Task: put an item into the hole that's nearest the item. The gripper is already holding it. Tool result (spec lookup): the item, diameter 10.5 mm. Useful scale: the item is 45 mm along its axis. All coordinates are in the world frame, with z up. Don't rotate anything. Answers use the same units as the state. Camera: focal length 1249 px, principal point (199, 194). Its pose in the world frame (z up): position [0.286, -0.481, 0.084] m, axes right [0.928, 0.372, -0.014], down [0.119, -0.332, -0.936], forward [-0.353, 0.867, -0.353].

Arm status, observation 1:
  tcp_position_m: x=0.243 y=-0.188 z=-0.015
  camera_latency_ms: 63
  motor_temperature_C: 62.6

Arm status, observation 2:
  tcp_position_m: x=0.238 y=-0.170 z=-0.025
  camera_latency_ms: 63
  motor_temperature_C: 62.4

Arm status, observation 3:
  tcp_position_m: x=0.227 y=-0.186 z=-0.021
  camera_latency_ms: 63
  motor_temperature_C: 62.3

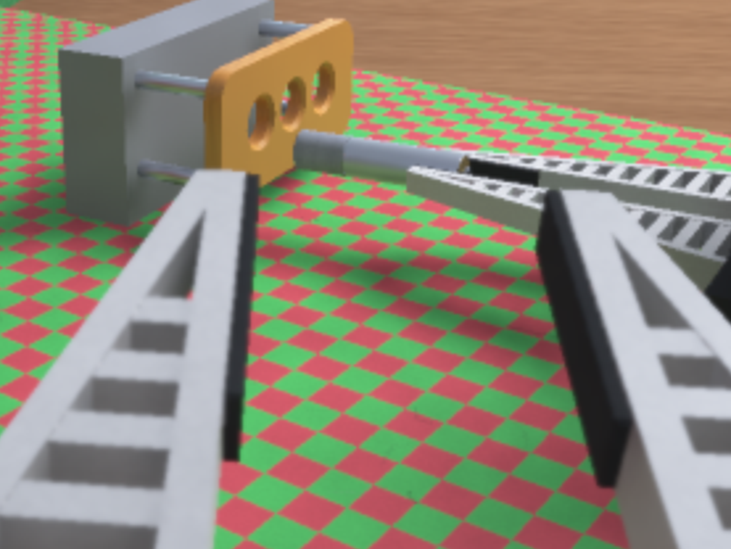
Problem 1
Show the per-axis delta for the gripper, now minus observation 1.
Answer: x=-0.016 y=0.002 z=-0.006

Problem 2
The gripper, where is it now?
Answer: x=0.227 y=-0.186 z=-0.021

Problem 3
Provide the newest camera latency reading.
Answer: 63 ms
